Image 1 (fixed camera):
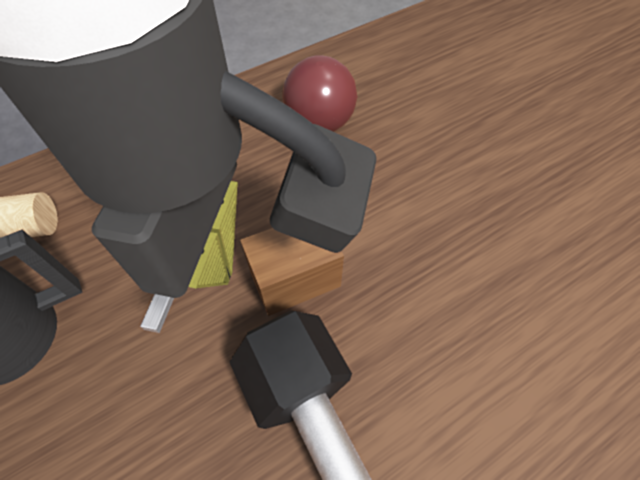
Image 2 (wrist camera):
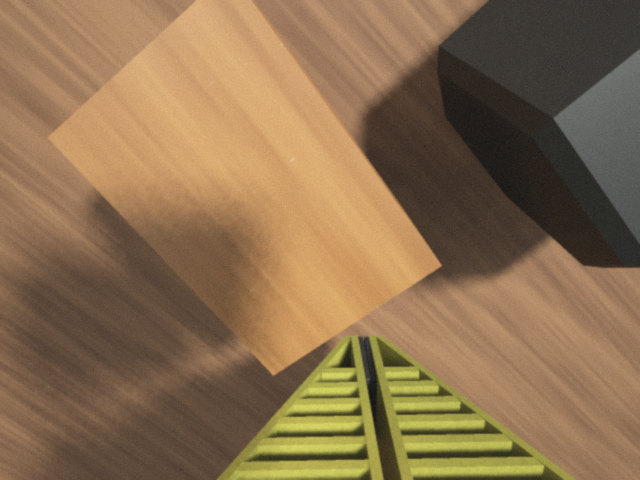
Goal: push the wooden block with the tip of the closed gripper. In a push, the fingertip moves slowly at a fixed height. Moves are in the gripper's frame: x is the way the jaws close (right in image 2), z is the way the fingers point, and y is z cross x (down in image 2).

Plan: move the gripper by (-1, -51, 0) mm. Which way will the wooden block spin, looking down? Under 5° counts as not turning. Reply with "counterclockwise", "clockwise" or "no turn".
counterclockwise

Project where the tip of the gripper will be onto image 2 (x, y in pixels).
(361, 166)

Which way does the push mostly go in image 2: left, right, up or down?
up

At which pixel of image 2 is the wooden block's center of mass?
(269, 177)
